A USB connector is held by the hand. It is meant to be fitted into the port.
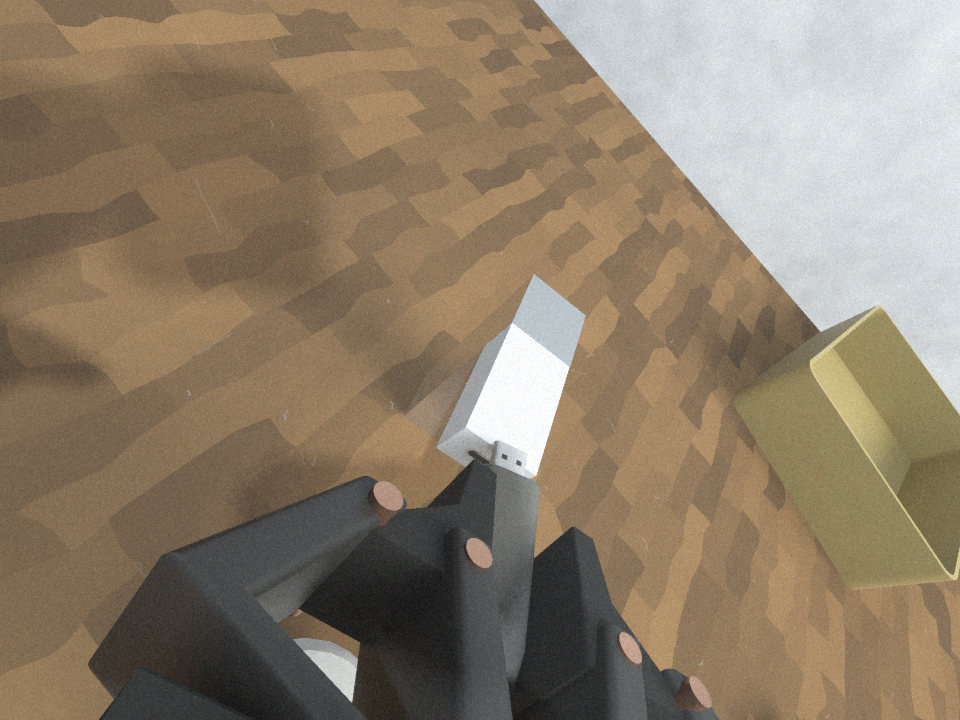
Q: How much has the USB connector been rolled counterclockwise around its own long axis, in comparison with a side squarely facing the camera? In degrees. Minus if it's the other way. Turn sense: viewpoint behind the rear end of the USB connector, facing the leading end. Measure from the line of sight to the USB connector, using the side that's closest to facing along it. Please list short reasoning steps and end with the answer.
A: Across its leading end, its midline runs from (494, 440) to (525, 454)
Square to the camera, that would run from (491, 444) to (529, 450)
So it's rolled about 31° clockwise
So: -31
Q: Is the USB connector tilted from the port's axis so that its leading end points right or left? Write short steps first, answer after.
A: Leading end at (510, 447)
20 mm back along its center line: (497, 542)
If it were straight, that would be at (479, 533)
The difference has a component of 20.1 px right
At about 5.39 px/mm, that's 20.1 / 5.39 = 3.7 mm
Its rear end leans asin(3.7 / 20) = 11° that way, so its leading end points left
So: left
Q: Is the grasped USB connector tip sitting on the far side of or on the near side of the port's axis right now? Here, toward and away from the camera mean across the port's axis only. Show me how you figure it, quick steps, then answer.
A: Leading end at (510, 447), port at (484, 461)
Gap along the axis ≈ 0.9 mm
Pushed straight in, it lands at (511, 444)
Its miss has a component of 25.8 px to the near side
Scale that way ≈ 2.38 px/mm
Offset = 25.8 / 2.38 = 10.8 mm
So: near side
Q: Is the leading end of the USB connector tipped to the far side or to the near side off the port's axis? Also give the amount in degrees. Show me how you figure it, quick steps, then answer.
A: If it were straight, the USB connector would be seen about 58° from end-on
It's seen about 63° from end-on
Its rear end leans 63 - 58 = 5° to the far side, so its leading end points to the near side
So: near side, 5 degrees
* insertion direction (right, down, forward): [0.33, -0.69, 0.65]
